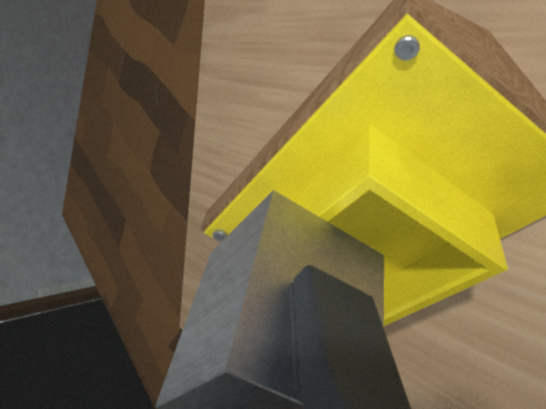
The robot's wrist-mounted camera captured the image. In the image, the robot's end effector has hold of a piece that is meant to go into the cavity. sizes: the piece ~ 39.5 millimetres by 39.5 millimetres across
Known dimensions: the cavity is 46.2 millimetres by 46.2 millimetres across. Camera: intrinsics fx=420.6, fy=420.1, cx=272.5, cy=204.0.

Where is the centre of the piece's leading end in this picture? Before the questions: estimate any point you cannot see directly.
(292, 252)

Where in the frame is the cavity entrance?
(373, 267)

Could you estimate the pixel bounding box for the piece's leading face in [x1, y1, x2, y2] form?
[211, 188, 384, 300]

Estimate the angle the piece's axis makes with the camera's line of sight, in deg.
54

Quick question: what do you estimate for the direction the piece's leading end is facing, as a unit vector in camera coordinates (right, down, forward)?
[0.19, -0.72, 0.67]

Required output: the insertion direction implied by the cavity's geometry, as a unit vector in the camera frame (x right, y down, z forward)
[0.17, -0.70, 0.70]

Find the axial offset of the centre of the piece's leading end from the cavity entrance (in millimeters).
3

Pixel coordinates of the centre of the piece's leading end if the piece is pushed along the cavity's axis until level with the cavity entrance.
(293, 244)

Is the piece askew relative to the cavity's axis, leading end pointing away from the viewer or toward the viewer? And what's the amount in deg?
2° toward

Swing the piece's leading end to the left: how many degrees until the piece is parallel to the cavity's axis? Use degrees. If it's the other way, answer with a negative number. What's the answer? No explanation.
1

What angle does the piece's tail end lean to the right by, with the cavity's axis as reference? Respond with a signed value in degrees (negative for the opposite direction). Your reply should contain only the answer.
-1

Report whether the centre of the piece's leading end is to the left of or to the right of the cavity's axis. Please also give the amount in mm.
26 mm left

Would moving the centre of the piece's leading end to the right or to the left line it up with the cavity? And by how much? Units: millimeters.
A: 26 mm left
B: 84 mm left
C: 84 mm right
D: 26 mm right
D

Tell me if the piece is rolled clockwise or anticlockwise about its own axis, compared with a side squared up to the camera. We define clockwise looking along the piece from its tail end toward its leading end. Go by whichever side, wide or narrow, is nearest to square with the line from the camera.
Clockwise

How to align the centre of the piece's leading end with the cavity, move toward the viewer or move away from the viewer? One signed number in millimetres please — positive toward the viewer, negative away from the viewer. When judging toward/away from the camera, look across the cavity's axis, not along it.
-8

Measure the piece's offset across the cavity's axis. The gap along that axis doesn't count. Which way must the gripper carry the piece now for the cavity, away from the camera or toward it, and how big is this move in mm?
Away from the camera, 8 mm.
